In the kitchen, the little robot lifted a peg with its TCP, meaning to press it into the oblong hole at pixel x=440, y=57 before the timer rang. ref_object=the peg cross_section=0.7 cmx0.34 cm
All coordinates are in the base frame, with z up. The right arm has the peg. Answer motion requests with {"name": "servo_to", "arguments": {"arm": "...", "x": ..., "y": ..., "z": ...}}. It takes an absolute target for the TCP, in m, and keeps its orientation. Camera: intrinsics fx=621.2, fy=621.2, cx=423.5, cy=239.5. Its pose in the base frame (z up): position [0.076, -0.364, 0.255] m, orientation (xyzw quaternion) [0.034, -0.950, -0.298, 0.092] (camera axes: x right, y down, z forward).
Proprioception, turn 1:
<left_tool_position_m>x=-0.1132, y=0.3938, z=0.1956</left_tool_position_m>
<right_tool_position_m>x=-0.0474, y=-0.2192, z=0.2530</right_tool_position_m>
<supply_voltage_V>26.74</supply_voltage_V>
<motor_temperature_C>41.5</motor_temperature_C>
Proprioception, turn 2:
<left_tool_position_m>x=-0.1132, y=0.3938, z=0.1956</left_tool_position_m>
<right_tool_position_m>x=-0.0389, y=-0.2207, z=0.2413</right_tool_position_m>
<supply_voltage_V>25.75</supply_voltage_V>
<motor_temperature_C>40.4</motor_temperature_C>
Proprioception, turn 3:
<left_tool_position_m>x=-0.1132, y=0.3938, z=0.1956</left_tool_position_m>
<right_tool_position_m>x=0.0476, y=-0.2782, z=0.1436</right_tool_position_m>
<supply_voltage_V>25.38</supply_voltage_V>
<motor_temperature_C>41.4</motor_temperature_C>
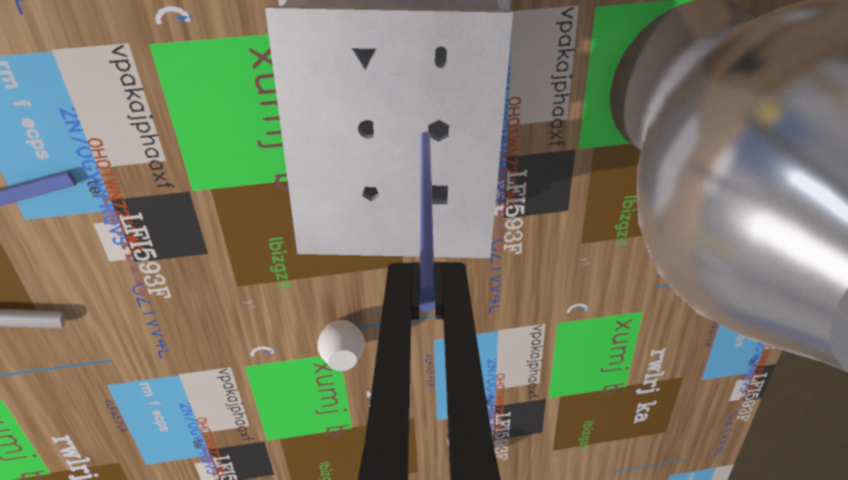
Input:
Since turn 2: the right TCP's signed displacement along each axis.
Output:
x=0.0865, y=-0.0575, z=-0.0977
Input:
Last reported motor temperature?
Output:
41.4 C
